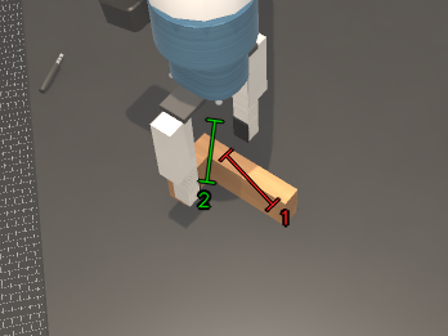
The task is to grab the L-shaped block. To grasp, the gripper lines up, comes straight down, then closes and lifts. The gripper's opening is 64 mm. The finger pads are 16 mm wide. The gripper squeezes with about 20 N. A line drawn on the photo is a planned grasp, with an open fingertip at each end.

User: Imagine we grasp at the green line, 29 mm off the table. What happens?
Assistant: It's held firmly, and lifts cleanly.
